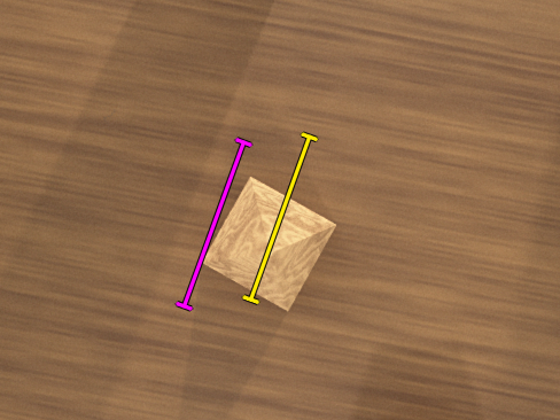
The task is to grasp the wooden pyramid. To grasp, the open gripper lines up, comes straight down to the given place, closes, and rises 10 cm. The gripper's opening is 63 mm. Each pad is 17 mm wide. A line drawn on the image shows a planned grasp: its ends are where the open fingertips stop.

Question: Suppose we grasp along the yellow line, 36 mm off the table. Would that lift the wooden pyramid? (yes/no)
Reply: yes
